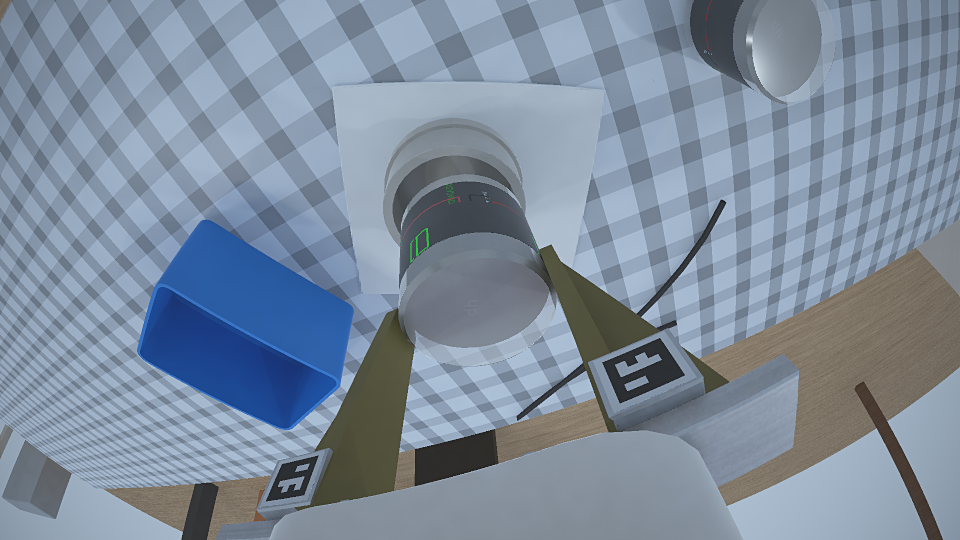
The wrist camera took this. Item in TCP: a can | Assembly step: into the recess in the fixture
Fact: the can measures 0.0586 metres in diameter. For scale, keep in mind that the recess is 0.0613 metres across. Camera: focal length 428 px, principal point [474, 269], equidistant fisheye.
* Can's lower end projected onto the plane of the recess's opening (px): [462, 215]
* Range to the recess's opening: 21.1 cm
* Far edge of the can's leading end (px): [465, 273]
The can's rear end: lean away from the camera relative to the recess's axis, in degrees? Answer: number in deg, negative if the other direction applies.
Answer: -1
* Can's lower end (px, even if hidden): [462, 228]
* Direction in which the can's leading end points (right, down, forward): [-0.12, -0.61, 0.78]
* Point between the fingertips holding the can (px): [474, 290]
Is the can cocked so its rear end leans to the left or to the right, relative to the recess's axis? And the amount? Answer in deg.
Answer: Right, 4 degrees
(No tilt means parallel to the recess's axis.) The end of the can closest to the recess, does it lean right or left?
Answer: It leans left.
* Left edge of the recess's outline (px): [393, 216]
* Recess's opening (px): [454, 212]
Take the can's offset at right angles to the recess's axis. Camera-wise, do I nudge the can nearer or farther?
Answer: nearer
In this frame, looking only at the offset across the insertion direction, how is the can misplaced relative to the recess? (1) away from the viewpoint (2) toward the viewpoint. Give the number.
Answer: 1
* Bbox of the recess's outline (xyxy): [392, 155, 516, 260]
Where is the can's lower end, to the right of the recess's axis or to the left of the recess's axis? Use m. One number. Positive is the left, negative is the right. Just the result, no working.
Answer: -0.0036
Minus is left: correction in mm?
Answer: -3.6 mm
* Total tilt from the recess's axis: 4 degrees
